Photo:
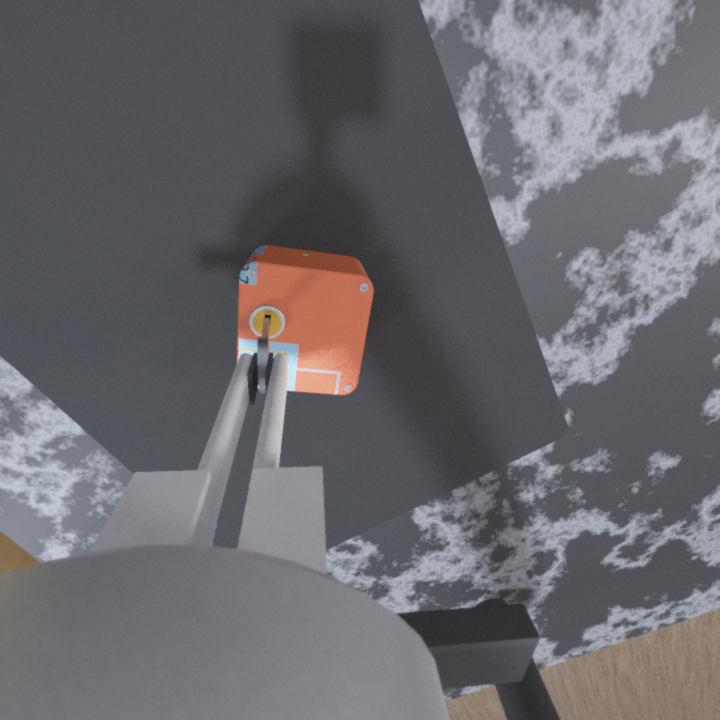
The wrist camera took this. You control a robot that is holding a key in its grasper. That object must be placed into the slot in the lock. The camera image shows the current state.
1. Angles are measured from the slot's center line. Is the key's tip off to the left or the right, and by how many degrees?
The left, 4°

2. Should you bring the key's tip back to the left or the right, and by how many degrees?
The right, 4°

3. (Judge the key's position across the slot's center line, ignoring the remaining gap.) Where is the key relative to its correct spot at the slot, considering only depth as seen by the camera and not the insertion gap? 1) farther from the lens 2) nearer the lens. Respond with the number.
2

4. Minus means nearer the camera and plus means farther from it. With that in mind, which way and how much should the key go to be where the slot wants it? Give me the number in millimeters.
+0.8 mm

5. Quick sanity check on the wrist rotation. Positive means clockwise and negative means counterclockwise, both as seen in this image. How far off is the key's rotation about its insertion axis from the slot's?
-6°

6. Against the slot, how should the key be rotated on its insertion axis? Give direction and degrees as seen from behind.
Clockwise 6°
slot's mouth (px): [267, 323]
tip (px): [266, 324]
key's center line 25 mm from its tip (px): [265, 344]
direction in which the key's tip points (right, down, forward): [-0.18, -0.44, 0.88]
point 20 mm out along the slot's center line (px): [262, 338]
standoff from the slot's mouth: 3.7 mm
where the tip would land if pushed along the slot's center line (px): [267, 321]
